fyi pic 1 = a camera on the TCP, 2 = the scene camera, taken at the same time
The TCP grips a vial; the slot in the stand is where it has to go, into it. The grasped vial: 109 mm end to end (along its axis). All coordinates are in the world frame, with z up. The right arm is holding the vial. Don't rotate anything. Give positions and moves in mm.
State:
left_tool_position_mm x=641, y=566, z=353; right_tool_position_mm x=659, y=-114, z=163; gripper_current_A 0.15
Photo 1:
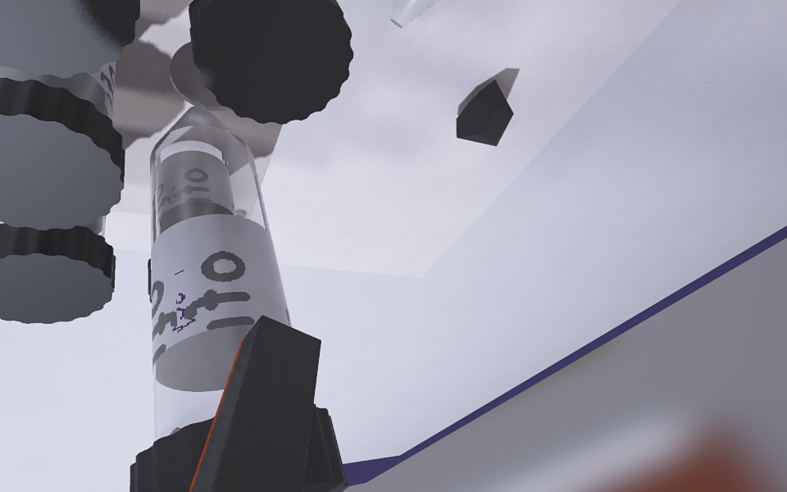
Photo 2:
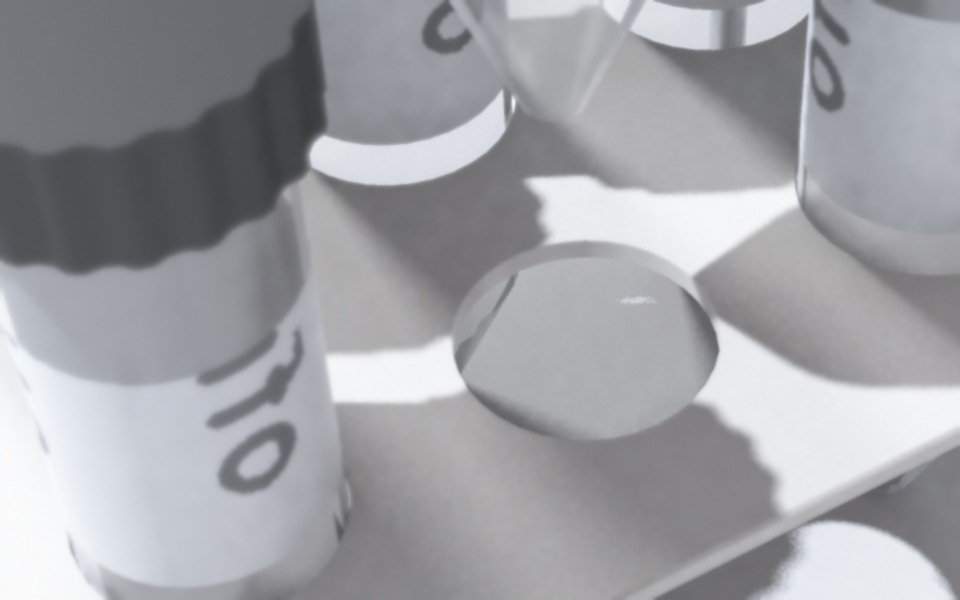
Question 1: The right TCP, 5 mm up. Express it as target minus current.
x=0, y=0, z=5
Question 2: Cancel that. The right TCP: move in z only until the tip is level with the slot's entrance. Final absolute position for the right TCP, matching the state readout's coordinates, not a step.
x=659, y=-114, z=137
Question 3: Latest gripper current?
0.15 A
